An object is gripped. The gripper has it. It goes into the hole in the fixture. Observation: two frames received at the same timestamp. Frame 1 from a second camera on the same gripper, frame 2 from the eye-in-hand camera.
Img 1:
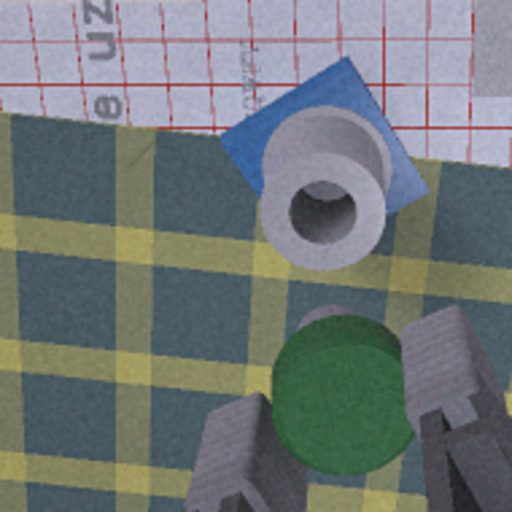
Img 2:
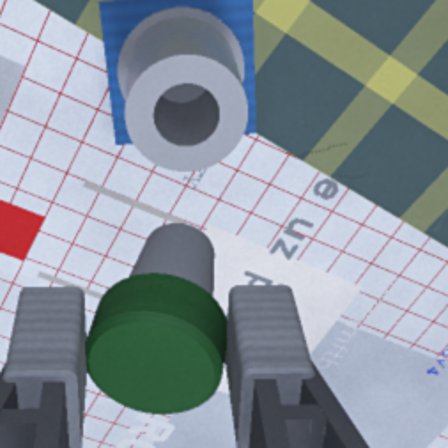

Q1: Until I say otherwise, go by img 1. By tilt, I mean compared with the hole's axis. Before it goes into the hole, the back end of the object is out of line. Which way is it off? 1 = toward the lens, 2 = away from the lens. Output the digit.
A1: 1
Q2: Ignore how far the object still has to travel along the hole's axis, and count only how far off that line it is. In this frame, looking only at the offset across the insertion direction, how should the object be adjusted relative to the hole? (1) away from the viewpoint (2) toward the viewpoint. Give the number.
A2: 1
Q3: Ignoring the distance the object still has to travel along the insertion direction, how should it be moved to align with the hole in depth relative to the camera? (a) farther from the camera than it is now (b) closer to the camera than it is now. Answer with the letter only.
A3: a
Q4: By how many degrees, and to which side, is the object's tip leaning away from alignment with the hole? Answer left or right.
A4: 5 degrees, left
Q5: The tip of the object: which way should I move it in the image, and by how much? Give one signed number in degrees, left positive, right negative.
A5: -5°
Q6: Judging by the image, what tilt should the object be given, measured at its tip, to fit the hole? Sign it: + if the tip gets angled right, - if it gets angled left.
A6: 5°
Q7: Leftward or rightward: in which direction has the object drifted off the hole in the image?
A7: Rightward
